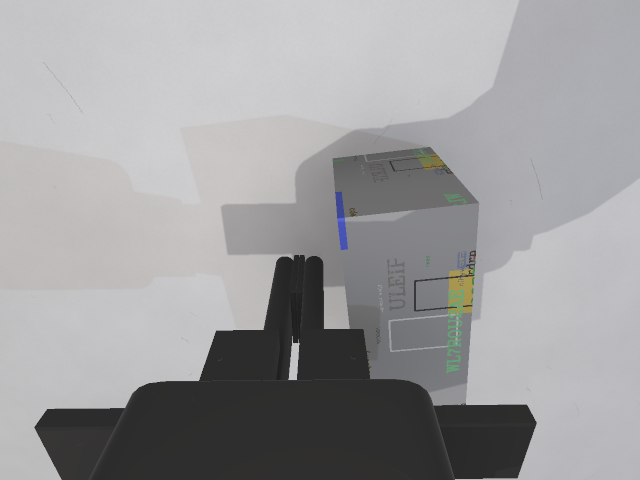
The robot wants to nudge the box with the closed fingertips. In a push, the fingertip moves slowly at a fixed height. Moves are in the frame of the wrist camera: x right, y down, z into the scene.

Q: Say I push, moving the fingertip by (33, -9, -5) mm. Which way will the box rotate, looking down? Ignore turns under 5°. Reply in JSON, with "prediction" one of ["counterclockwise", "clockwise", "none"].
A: {"prediction": "clockwise"}

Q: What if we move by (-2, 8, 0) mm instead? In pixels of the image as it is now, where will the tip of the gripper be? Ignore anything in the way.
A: (296, 299)

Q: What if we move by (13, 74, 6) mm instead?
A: (333, 453)

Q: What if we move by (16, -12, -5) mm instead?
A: (341, 250)

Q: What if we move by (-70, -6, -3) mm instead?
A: (124, 263)

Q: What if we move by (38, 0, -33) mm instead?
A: (414, 289)
